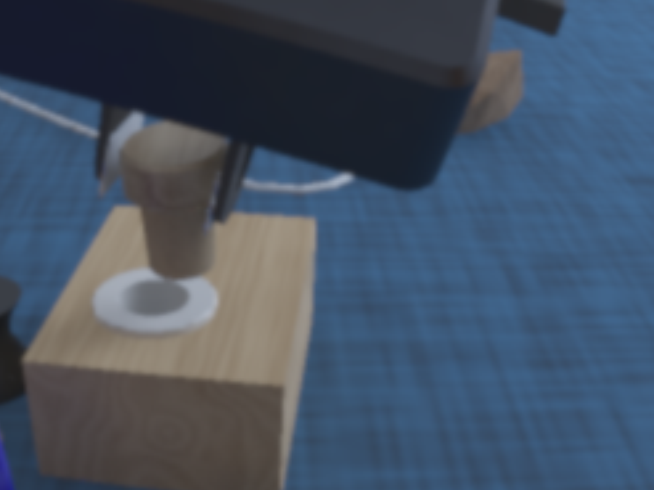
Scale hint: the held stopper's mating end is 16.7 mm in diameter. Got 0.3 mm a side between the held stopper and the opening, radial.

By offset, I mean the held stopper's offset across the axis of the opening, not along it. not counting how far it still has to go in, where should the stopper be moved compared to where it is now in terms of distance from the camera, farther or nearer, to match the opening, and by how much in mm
farther, 2.8 mm

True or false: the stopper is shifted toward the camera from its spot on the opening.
True
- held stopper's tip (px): (182, 261)
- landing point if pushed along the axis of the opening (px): (183, 301)
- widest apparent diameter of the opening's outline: 72 px
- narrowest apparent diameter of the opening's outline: 37 px
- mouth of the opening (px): (154, 297)
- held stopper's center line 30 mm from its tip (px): (172, 144)
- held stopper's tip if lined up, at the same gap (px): (152, 257)

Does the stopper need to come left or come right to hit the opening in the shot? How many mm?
Left, 6.9 mm

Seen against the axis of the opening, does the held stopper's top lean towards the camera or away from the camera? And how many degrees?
towards, 4°
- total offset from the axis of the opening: 7.4 mm
